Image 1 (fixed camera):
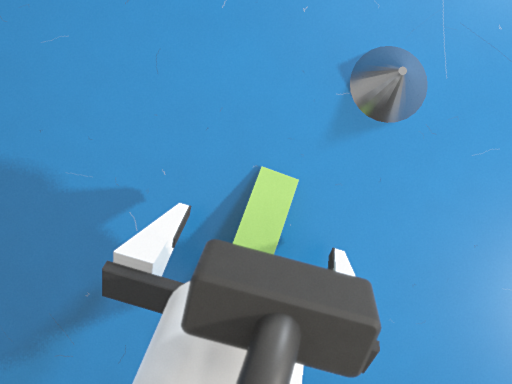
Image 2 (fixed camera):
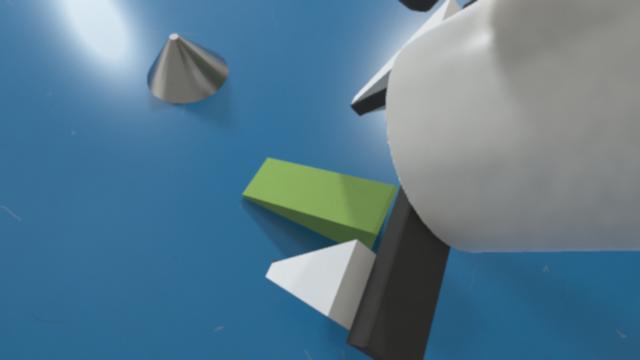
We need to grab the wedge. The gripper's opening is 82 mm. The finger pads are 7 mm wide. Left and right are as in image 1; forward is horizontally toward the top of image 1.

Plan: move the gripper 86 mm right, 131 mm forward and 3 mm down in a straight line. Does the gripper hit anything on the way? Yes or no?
No
